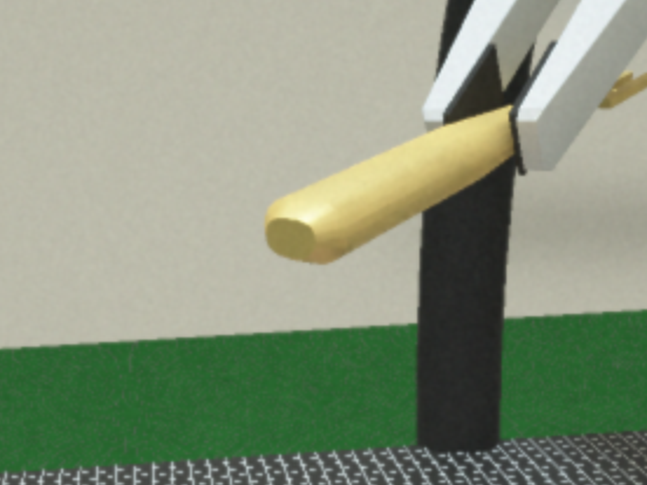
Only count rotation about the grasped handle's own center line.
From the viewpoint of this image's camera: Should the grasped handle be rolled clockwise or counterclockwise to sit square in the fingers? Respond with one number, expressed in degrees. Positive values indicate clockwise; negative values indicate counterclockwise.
-5

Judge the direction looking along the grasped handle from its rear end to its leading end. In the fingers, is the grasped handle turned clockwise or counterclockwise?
Counterclockwise
